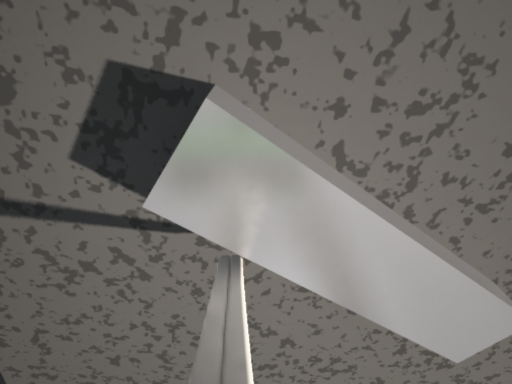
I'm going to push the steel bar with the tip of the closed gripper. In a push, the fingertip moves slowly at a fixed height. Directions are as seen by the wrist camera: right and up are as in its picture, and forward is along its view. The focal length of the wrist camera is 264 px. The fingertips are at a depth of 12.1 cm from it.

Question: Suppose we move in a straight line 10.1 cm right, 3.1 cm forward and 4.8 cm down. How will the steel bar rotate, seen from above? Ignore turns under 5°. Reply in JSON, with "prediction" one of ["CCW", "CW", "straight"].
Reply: {"prediction": "straight"}
